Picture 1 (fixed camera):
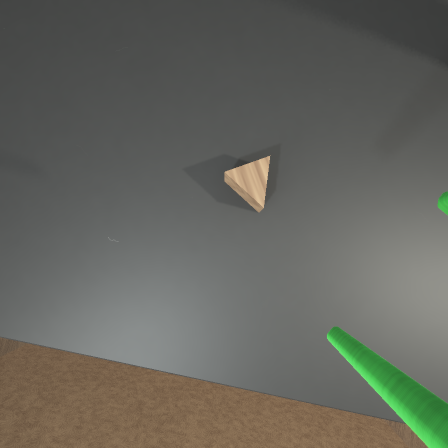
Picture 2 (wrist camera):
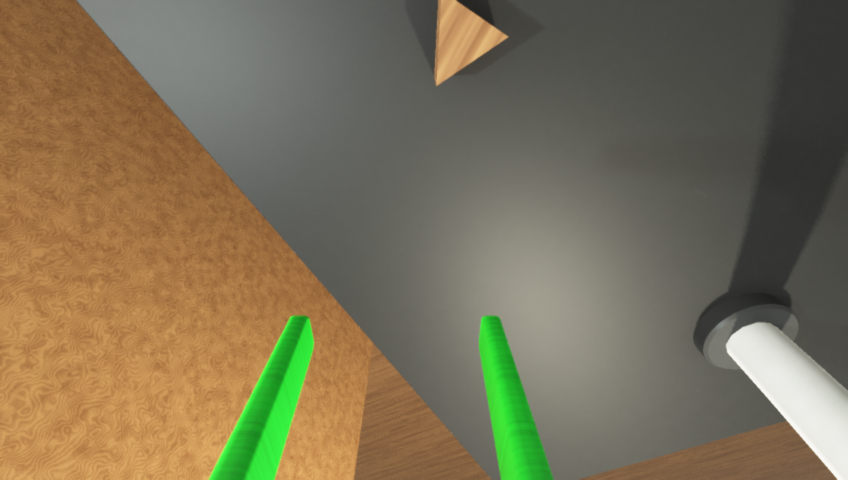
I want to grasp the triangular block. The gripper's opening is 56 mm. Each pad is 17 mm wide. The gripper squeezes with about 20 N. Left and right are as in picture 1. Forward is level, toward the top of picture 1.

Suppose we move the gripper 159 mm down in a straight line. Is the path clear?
Yes.
